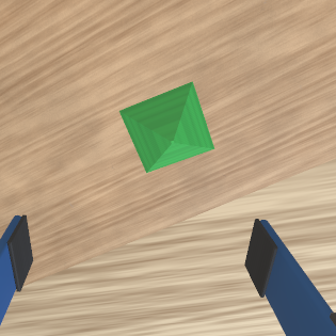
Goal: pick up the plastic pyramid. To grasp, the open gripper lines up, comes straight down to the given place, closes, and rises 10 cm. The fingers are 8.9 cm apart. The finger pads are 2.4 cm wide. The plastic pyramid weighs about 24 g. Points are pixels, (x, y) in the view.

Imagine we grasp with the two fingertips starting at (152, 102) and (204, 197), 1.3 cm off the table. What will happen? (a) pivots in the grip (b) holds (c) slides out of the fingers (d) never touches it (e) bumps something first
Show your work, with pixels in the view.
Way in: clear.
The fingers overlap it by 1.0 cm from their tips.
They meet a corner or a slope.
That's too steep for friction to hold.
Answer: c
